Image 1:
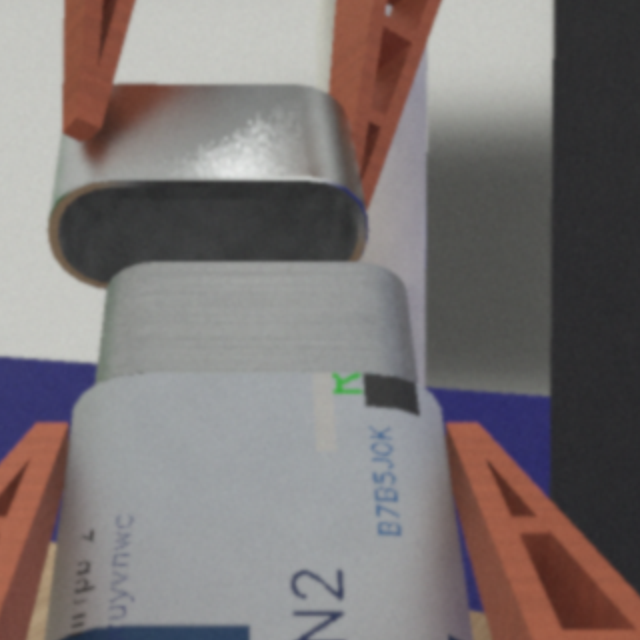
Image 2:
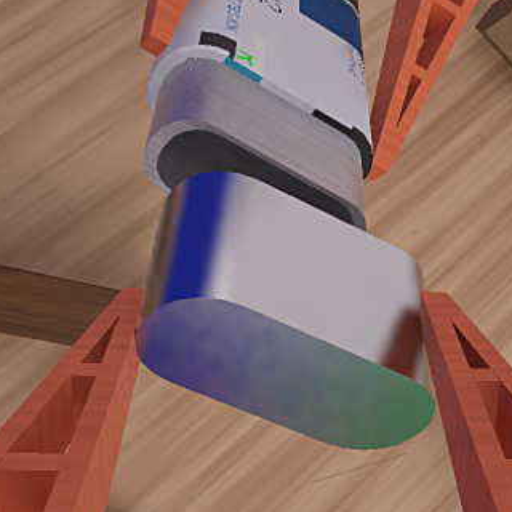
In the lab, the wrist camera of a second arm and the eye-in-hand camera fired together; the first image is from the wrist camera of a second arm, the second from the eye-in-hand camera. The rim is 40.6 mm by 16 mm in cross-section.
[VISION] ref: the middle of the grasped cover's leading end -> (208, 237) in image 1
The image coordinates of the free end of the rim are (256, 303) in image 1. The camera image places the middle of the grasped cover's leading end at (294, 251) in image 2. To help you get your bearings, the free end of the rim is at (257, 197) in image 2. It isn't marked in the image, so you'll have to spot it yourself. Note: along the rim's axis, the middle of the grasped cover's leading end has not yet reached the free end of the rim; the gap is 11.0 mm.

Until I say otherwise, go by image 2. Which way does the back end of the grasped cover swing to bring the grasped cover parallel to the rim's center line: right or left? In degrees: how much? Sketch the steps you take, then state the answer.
Leading end at (294, 251)
20 mm back along its center line: (289, 355)
If it were straight, that would be at (293, 345)
The difference has a component of 2.7 px left
At about 7.08 px/mm, that's 2.7 / 7.08 = 0.4 mm
Its back end leans asin(0.4 / 20) = 1° that way, so its leading end points right
=> right, 1°

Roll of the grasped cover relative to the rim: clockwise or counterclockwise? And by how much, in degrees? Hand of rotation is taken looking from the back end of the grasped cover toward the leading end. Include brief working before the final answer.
Across its leading end, its midline runs from (169, 193) to (408, 304)
Matched to the rim, that would run from (171, 190) to (406, 306)
So it's rolled about 2° counterclockwise
=> counterclockwise, 2°

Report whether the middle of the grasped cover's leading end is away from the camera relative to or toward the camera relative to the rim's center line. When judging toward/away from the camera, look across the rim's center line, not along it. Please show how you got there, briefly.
Image 2: leading end at (294, 251), rim at (257, 197)
Image 1: leading end at (208, 237), rim at (256, 303)
Let g be the gap along the axis, d the offset away from image 2's camera, and s the offset to the right in image 2
s ≈ 6.5 mm
In image 2 it looks 8.2 mm out along the axis: 0.61 g + 0.79 d - 0.03 s = 8.2
In image 1 it looks 9.3 mm out along the axis: 0.74 g - 0.57 d + 0.36 s = 9.3
Solving: g = 11.0 mm, d = 2.1 mm
=> away

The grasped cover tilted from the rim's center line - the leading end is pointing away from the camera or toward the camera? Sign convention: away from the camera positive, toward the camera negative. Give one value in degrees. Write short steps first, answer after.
Leading end at (294, 251)
20 mm back along its center line: (289, 355)
If it were straight, that would be at (293, 345)
The difference has a component of 10.3 px away from the camera
At about 4.93 px/mm, that's 10.3 / 4.93 = 2.1 mm
Its back end leans asin(2.1 / 20) = 6° that way, so its leading end points toward the camera
=> -6

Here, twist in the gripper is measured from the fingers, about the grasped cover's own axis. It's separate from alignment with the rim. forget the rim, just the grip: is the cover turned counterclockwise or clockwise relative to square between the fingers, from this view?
clockwise

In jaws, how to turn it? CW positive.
-31°
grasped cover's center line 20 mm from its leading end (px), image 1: (207, 155)
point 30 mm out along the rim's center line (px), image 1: (255, 158)
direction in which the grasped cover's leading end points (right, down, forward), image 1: [0.04, 0.65, -0.76]
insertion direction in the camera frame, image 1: [0.00, 0.72, -0.69]
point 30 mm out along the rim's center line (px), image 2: (247, 328)
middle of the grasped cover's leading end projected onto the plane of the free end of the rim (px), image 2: (295, 208)
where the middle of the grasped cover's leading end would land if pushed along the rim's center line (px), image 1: (207, 294)

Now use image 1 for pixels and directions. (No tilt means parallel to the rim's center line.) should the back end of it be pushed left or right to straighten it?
right
